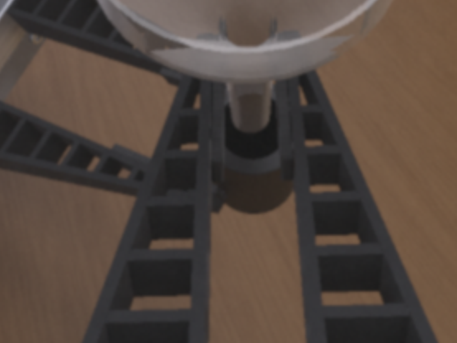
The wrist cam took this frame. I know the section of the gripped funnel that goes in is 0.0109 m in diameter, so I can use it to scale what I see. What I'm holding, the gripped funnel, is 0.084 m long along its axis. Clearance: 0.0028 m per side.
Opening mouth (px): (252, 126)
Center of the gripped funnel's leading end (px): (250, 115)
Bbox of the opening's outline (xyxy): [217, 93, 288, 159]
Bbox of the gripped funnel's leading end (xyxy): [232, 98, 269, 132]
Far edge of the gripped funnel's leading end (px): (250, 98)
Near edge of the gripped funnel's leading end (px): (250, 133)
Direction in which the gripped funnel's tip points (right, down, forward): [0.04, 0.36, 0.93]
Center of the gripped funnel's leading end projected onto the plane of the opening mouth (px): (250, 115)
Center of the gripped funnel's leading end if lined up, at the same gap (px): (252, 125)
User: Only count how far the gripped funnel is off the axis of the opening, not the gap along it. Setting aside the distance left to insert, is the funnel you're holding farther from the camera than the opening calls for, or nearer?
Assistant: Farther
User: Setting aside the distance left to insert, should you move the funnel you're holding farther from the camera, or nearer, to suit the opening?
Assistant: Nearer
